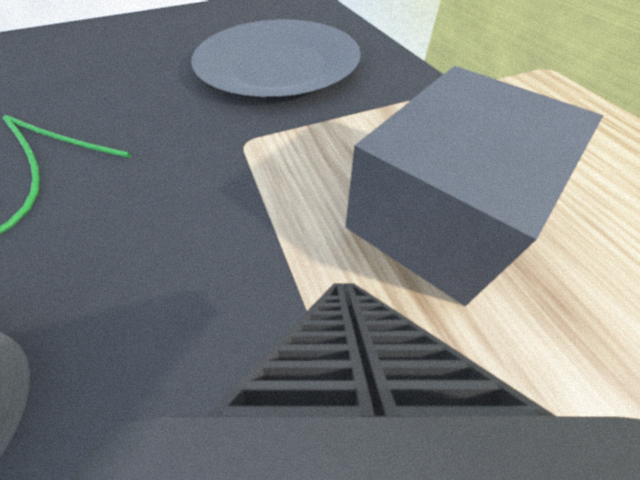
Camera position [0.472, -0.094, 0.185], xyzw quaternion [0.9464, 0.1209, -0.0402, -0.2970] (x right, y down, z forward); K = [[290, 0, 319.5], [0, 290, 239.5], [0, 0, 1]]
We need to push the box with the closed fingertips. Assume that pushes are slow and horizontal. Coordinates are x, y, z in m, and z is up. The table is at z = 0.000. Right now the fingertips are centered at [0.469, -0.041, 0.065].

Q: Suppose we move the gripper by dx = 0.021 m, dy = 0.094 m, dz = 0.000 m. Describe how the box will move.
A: It slides, and turns clockwise by about 10° (seen from above).
